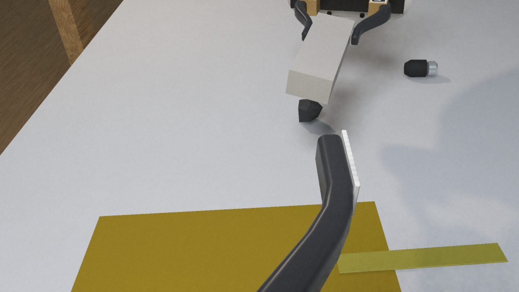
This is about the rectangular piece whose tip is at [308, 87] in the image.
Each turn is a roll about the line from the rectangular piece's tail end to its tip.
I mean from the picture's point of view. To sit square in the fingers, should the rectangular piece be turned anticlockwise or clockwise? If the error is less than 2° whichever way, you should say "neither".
anticlockwise
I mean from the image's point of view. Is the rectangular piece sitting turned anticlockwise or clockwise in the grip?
clockwise
